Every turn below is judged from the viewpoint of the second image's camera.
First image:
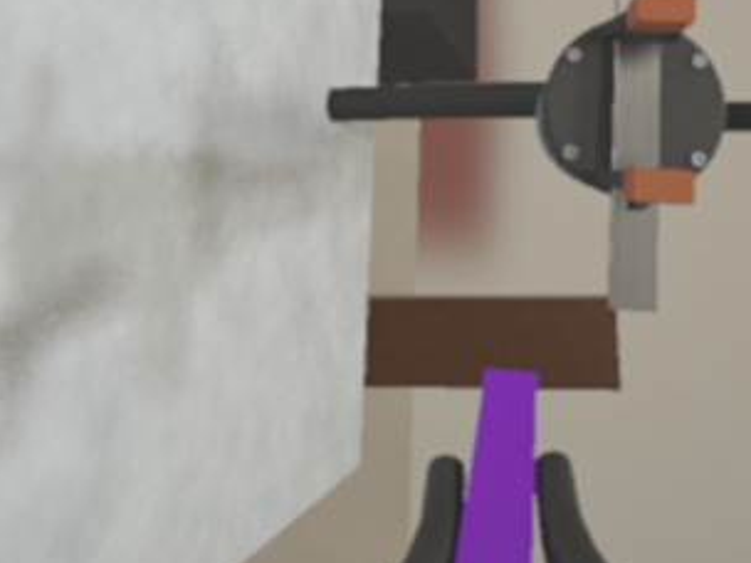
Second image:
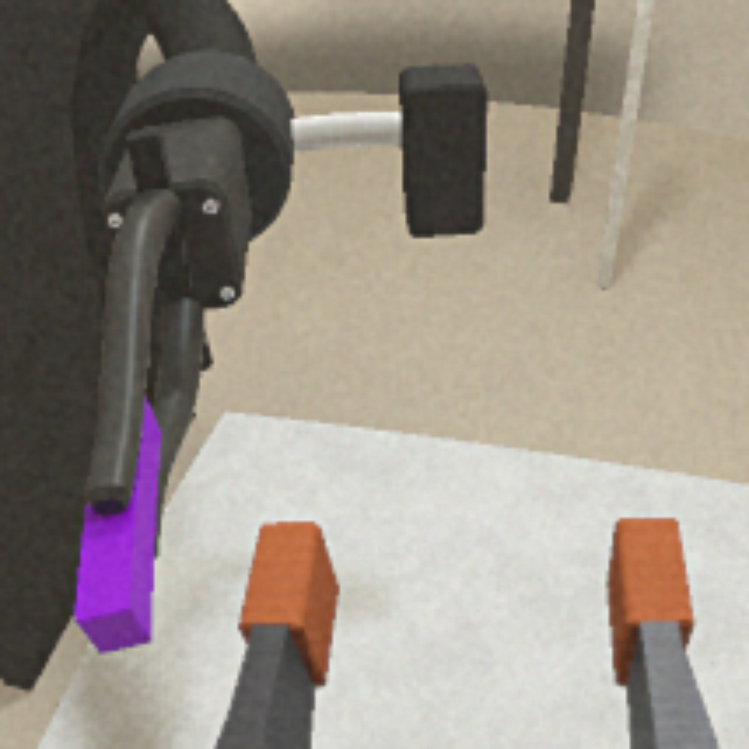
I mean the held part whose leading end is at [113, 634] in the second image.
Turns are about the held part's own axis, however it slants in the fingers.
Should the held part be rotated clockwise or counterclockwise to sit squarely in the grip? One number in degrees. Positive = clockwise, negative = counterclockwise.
4
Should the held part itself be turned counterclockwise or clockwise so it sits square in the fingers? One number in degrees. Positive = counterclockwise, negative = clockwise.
-4
